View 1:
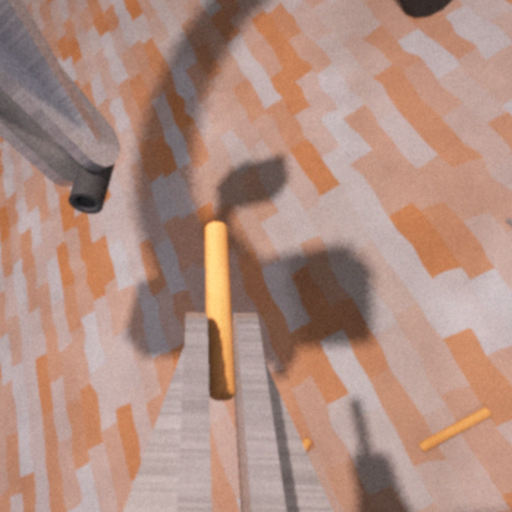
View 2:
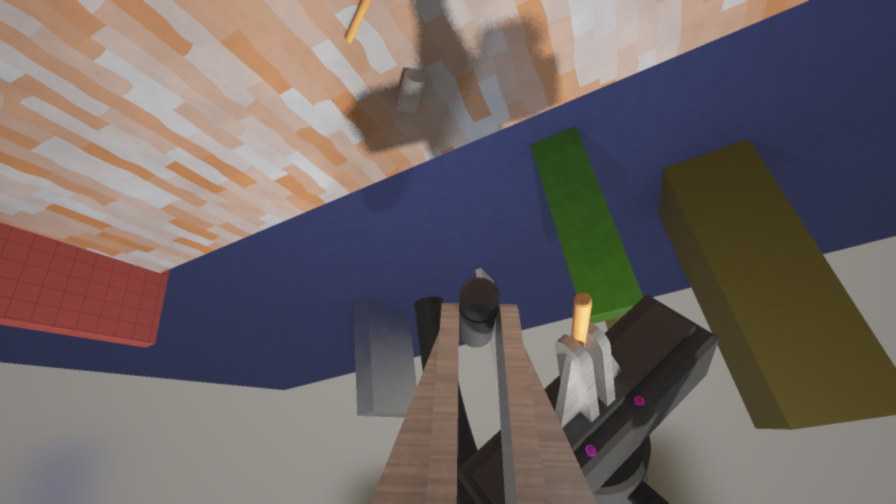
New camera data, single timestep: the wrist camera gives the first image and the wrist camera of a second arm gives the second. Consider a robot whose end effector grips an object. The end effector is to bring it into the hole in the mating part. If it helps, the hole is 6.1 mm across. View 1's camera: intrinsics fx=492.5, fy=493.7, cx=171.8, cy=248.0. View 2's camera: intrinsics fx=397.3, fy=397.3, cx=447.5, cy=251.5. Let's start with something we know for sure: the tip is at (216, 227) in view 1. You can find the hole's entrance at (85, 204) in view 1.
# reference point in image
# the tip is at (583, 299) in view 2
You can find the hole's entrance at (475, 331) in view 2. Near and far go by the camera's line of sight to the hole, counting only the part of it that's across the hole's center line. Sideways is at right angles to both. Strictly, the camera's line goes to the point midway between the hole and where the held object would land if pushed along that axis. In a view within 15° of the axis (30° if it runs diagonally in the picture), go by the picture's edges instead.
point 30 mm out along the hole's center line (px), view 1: (57, 297)
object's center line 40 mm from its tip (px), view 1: (221, 376)
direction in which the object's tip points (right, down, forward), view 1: [0.03, -0.79, 0.62]
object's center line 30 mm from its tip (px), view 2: (578, 336)
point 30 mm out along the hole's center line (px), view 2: (471, 365)
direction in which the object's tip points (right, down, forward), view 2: [-0.21, -0.58, -0.79]
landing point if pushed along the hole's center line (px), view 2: (591, 285)
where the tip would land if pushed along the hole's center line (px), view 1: (220, 196)
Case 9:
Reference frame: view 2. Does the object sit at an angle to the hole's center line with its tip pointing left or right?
left
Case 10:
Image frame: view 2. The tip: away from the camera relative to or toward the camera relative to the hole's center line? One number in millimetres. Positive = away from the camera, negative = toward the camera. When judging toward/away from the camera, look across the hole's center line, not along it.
+29.7
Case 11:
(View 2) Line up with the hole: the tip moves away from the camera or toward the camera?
toward
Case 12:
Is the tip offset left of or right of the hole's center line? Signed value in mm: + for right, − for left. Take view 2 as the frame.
+27.5
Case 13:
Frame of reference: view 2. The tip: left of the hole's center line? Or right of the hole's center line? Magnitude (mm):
right, 27.5 mm
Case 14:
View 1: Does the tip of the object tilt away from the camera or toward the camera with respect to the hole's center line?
away
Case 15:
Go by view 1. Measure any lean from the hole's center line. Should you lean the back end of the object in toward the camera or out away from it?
away
